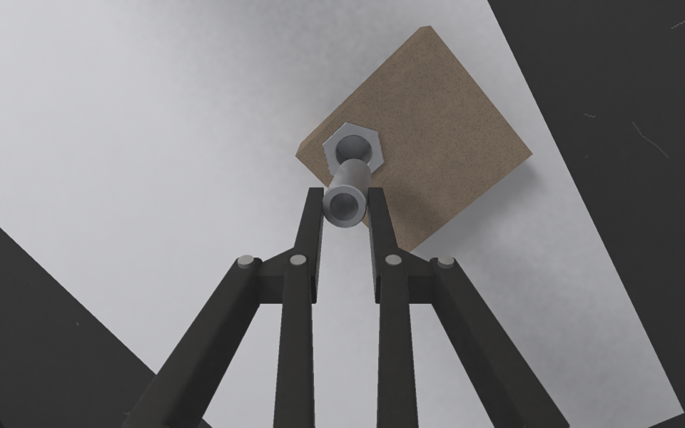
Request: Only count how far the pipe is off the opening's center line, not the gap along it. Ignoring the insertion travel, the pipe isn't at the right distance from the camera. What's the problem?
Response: It's too far from the camera.
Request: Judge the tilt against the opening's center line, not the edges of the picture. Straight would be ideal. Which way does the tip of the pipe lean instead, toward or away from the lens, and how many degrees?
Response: Away from the lens, 5.2°
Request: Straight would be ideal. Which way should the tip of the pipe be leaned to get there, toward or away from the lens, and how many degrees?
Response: Toward the lens, 5.2°
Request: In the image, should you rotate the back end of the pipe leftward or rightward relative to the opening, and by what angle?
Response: Rightward, 4.8°
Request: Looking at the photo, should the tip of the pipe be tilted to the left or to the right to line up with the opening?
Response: To the left.
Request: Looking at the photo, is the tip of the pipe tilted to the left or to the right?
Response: To the right.
